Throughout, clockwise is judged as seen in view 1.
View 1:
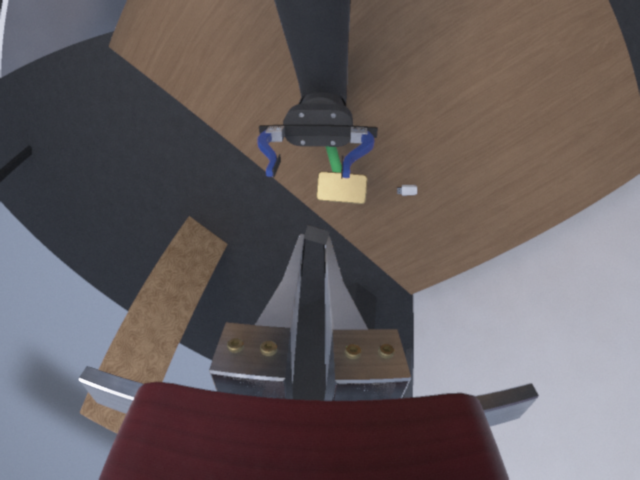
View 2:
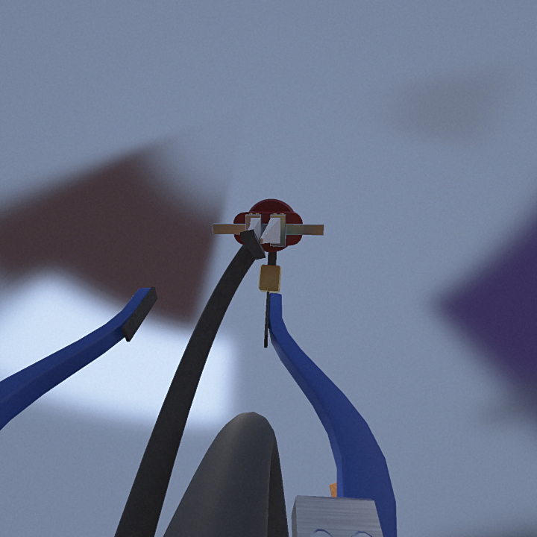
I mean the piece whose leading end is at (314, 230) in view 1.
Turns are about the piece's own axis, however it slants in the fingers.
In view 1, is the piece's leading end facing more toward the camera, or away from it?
Away
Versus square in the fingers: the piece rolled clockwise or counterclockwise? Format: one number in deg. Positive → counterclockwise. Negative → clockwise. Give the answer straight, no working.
-14
